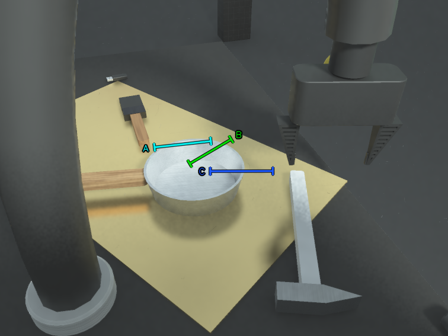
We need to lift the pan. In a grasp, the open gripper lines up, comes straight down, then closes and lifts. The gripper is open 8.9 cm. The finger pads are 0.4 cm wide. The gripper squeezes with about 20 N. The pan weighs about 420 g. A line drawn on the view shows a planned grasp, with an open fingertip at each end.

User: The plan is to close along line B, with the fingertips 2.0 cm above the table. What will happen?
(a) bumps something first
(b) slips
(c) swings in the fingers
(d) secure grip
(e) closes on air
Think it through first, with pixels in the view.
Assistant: Open fingertips: (189, 163) and (231, 139)
Way in: clear.
The fingers overlap it by 1.6 cm from their tips.
Width at the pads: 0.9 cm
Once gripped, the pads press on it about 25° from head-on.
Weight: about 420 g
Center of mass: (188, 180), 7.1 cm horizontally from the middle of where it's gripped
That's more twist than the pads can resist.
Answer: c
